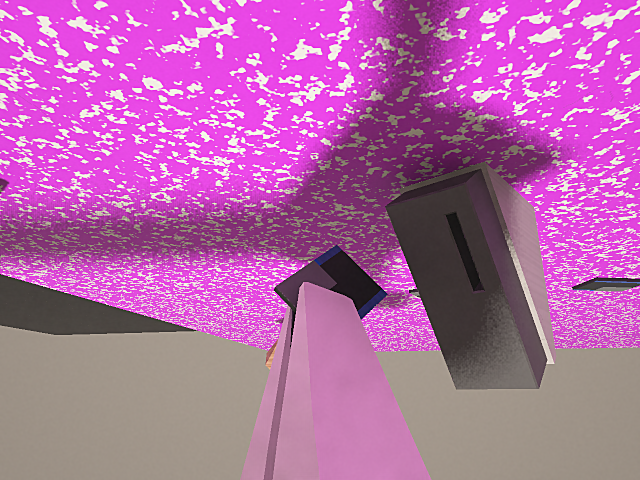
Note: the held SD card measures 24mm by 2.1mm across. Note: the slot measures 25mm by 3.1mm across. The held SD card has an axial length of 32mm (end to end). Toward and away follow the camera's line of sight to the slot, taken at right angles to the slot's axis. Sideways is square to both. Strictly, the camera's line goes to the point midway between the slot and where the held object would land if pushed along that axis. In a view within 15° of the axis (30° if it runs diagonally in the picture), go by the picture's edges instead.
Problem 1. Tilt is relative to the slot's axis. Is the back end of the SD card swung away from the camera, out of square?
Yes
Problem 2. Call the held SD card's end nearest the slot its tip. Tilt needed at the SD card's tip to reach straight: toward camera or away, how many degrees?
Away, 4°
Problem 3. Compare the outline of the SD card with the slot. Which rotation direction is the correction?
Clockwise
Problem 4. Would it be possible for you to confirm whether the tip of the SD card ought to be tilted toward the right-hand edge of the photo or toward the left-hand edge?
It ought to be tilted toward the left-hand edge.
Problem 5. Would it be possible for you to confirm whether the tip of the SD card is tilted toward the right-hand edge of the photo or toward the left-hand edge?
It is tilted toward the right-hand edge.
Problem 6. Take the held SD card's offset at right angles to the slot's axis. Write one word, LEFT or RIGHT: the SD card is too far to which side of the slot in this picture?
LEFT
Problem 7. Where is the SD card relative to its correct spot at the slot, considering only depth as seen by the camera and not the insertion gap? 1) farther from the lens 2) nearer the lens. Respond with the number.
1
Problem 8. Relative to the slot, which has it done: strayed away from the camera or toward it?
away
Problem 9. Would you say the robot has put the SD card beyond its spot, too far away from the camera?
Yes
